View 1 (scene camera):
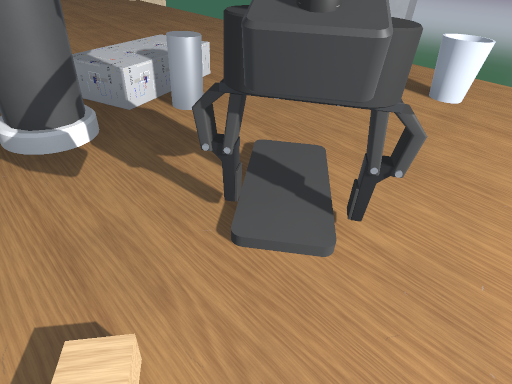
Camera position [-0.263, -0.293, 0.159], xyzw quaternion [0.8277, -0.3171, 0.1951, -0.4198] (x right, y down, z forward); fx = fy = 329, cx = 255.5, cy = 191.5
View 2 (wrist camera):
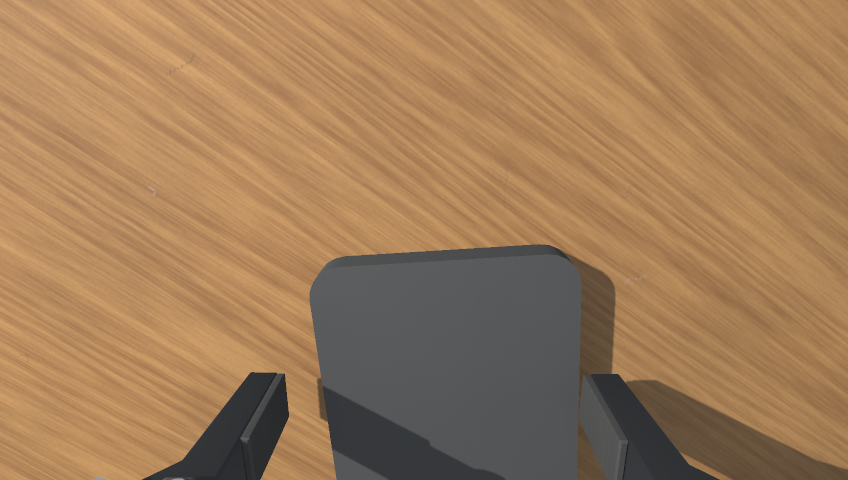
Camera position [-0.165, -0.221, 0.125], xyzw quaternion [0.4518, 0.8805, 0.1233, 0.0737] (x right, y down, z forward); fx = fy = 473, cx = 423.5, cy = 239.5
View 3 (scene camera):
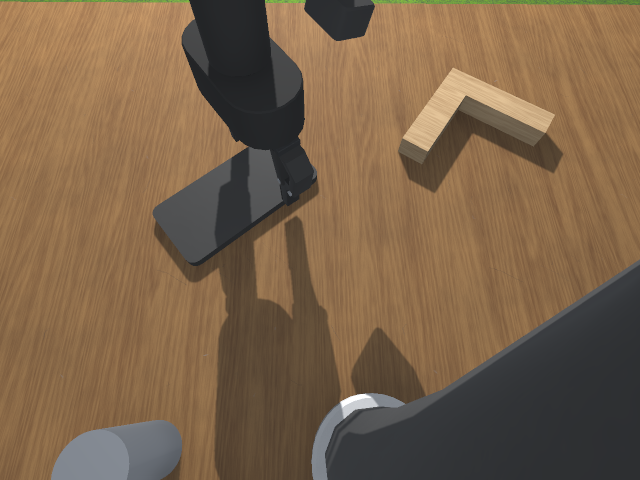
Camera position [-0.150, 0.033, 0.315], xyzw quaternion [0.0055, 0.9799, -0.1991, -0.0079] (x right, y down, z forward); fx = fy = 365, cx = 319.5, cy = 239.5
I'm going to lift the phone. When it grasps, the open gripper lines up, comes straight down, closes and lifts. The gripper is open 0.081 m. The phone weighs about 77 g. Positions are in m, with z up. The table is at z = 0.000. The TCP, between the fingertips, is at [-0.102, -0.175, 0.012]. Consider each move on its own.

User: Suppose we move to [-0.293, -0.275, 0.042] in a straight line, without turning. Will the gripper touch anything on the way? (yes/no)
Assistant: no

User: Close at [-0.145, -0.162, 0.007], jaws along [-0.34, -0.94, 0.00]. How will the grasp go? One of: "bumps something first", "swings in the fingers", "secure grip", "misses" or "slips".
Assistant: slips

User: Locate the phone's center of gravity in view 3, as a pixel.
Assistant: [238, 194]

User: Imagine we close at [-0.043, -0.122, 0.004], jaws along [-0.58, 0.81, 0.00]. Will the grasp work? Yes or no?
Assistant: Yes

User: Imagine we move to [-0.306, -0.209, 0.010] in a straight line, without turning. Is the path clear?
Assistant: No

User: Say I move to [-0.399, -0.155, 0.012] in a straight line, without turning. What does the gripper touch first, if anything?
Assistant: The L-shaped wooden block
